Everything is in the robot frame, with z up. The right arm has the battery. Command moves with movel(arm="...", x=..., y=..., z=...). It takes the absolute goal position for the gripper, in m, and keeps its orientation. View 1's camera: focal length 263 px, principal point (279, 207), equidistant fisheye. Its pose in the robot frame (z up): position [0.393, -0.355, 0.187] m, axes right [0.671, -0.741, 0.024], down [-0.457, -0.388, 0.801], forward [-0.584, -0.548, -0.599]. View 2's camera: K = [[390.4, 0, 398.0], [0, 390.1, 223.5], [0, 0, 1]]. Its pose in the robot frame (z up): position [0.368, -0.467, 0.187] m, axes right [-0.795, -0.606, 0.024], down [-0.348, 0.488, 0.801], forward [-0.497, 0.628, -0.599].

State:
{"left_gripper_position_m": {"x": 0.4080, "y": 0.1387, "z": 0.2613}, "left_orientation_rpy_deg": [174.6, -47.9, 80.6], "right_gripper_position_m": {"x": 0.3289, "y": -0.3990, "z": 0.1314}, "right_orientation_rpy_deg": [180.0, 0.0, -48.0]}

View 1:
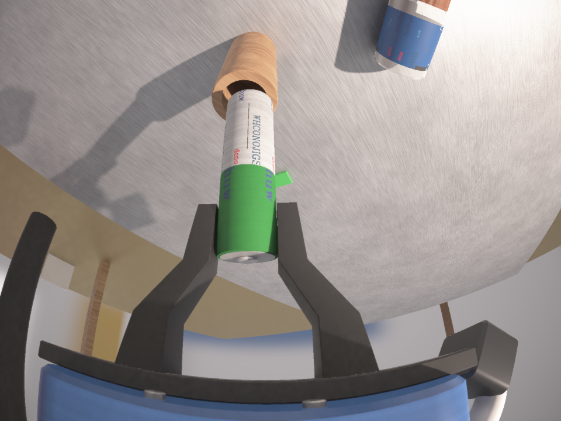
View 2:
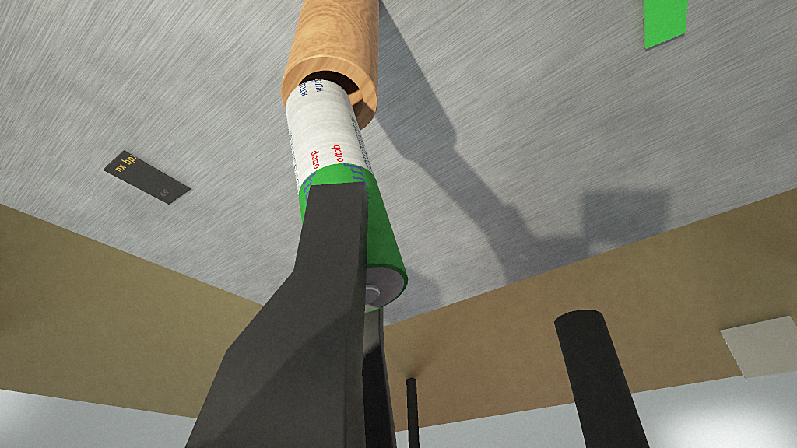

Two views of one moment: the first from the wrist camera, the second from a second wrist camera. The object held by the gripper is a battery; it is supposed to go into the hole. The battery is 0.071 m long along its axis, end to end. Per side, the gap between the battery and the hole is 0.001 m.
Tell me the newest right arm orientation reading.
[180.0, 0.0, -48.0]
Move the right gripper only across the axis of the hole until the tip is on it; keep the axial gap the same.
movel(arm="right", x=0.3250, y=-0.3978, z=0.1314)
